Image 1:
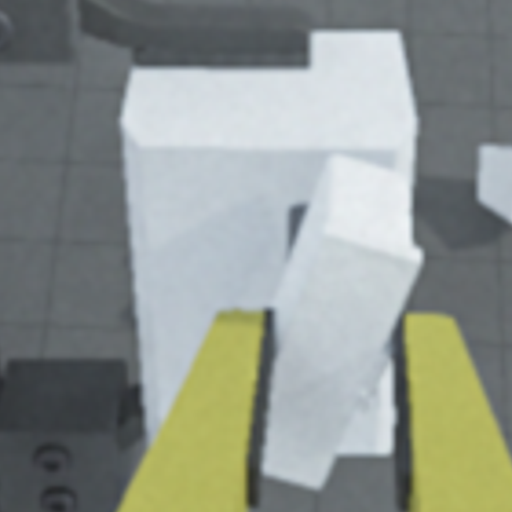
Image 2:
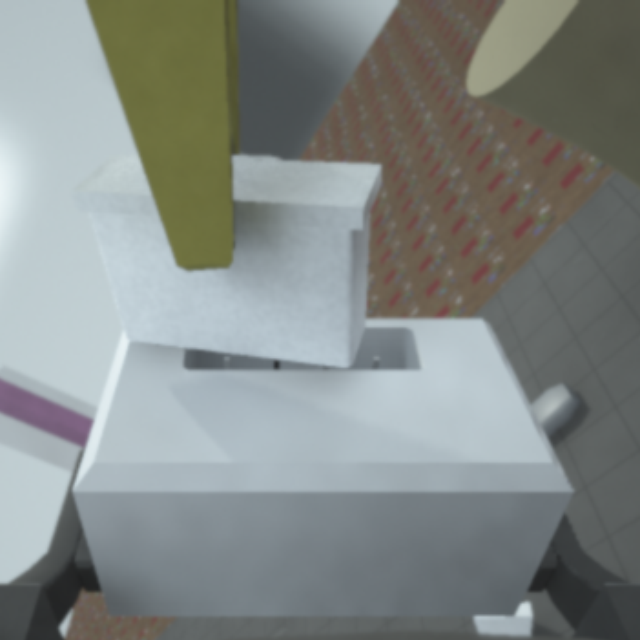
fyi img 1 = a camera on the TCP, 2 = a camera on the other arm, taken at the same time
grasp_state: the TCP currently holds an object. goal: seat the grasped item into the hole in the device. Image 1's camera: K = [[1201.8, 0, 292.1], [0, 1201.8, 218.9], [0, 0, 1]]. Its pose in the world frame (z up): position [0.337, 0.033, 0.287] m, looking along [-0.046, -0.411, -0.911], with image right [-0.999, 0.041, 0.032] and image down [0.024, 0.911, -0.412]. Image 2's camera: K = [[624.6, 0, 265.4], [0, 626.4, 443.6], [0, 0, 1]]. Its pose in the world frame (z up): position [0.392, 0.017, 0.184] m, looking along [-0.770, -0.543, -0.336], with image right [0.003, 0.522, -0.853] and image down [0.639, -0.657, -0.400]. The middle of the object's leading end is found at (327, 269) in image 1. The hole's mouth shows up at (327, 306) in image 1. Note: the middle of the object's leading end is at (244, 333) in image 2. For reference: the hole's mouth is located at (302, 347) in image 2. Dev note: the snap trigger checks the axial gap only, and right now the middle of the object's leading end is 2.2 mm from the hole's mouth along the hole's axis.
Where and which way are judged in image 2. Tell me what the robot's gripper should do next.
Swing the object's tail end 5° right and 4° to the far side, pivoting on its leading end. Roll it 17° counterclockwise, as seen from its tail end. Move the object 6.8 mm right. Then push it straight in.

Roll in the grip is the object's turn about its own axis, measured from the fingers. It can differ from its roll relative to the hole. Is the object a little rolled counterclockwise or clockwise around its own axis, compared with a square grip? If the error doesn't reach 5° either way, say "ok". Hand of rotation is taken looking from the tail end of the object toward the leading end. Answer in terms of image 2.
Clockwise

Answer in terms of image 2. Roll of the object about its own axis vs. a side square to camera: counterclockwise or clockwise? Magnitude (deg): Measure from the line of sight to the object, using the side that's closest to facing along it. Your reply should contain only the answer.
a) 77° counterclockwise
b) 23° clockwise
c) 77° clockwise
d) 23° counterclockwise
b
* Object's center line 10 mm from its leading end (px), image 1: (324, 321)
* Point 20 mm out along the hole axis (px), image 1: (334, 432)
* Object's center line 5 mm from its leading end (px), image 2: (239, 295)
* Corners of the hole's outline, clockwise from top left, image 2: (189, 327), (412, 327), (426, 370), (181, 370)
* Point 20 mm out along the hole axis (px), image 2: (310, 173)
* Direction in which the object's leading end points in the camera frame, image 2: [0.08, 0.70, 0.71]
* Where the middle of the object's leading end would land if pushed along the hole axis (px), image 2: (244, 349)
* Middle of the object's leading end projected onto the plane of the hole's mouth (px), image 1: (326, 257)
